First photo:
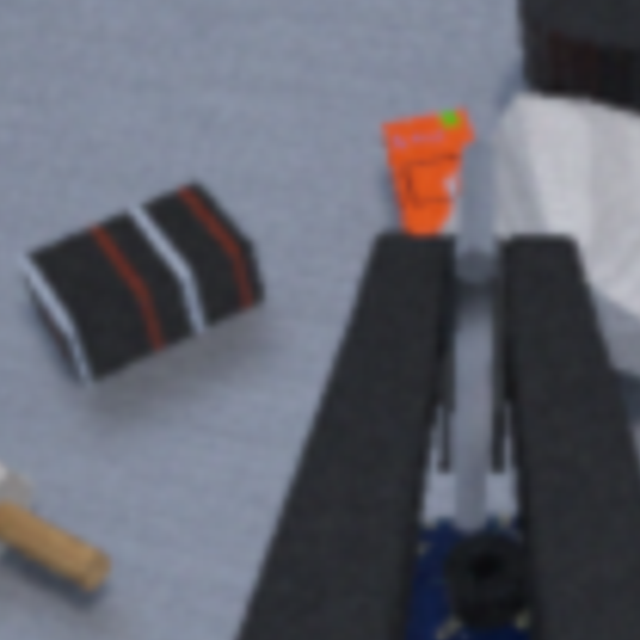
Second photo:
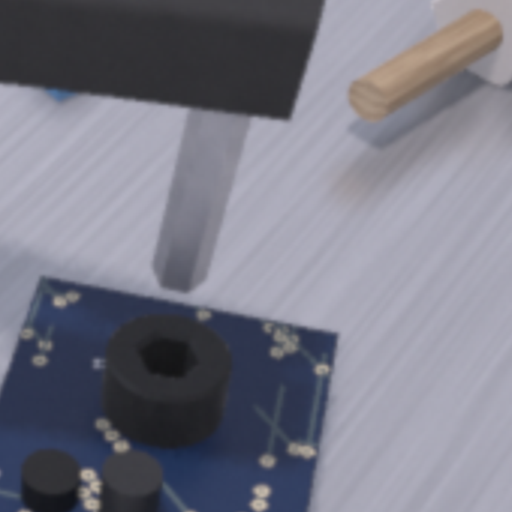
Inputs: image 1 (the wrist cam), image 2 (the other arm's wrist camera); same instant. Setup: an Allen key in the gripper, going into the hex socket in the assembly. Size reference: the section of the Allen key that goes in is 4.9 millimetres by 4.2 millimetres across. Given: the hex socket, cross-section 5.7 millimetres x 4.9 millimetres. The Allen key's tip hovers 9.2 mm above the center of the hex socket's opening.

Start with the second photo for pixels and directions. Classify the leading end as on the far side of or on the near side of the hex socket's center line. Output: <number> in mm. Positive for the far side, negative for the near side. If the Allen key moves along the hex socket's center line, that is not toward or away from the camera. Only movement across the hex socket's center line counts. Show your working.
The second photo: leading end at [178, 275], hex socket at [169, 354]
The first photo: leading end at [469, 520], hex socket at [484, 563]
Let g be the gap along the axis, d the offset away from the second photo's camera, and s the offset to the right in the second photo
s ≈ -0.2 mm
In the second photo it looks 7.2 mm out along the axis: 0.7 g + 0.72 d = 7.2
In the first photo it looks -1.1 mm across the axis (right is positive): -1.0 d + 0.05 s = -1.1
Solving: g = 9.2 mm, d = 1.1 mm
Answer: 1.1
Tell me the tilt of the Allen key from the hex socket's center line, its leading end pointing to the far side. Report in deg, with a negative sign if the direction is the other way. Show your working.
Leading end at [178, 275]
10 mm back along its center line: [196, 202]
If it were straight, that would be at [190, 191]
The difference has a component of 9.6 px to the near side
At about 7.63 px/mm, that's 9.6 / 7.63 = 1.3 mm
Its upper end leans asin(1.3 / 10) = 7° that way, so its leading end points to the far side
Answer: 7
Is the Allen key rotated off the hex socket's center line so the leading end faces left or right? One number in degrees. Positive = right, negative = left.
-4
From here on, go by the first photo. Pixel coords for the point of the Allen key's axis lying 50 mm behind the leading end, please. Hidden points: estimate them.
[477, 208]
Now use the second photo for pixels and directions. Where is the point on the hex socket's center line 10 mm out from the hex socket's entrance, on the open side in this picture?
[180, 277]
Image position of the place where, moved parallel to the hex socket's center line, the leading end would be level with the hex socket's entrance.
[168, 345]
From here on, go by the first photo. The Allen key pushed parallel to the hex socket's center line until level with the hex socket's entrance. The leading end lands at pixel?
[476, 565]
